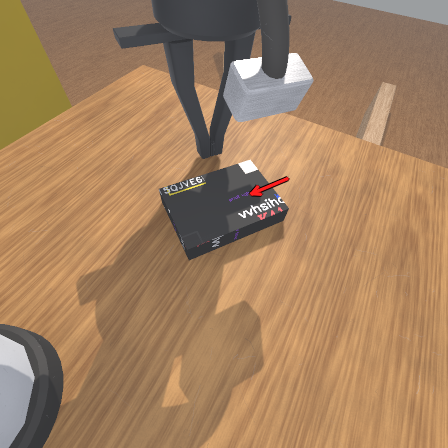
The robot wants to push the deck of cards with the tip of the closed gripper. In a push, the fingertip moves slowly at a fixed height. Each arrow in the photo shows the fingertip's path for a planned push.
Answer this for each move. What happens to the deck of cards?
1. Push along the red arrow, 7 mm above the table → It slides along with almost no turn.
